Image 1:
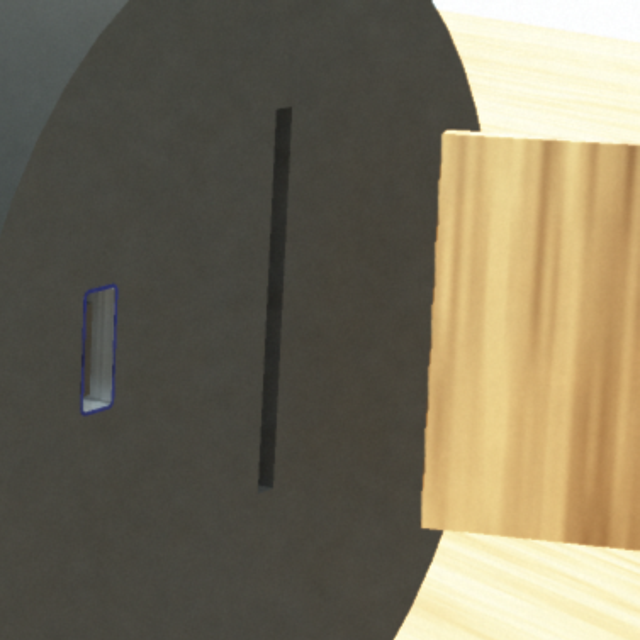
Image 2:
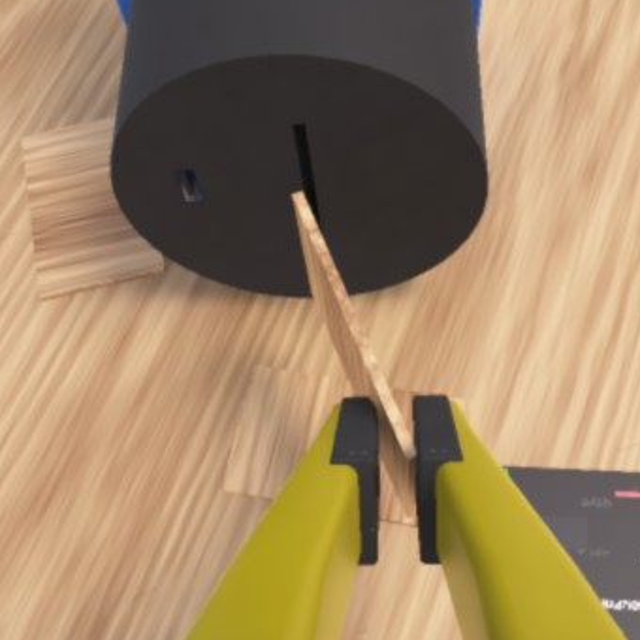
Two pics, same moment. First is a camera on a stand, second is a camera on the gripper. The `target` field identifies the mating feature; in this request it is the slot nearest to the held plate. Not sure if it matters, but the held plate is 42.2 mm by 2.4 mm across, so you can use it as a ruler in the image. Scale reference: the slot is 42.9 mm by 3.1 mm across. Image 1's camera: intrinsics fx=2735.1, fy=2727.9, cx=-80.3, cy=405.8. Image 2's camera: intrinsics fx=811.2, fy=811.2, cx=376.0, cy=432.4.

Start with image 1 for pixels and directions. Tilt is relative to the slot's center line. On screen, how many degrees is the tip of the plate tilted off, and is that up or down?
6°, down
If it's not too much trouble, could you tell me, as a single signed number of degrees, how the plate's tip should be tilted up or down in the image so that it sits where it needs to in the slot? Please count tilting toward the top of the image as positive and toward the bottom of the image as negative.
+6°
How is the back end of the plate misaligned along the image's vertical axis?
Tilted up
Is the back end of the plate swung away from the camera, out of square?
Yes
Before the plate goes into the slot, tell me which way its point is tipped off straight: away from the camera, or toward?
Toward
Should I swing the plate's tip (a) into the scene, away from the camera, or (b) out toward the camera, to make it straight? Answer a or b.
a
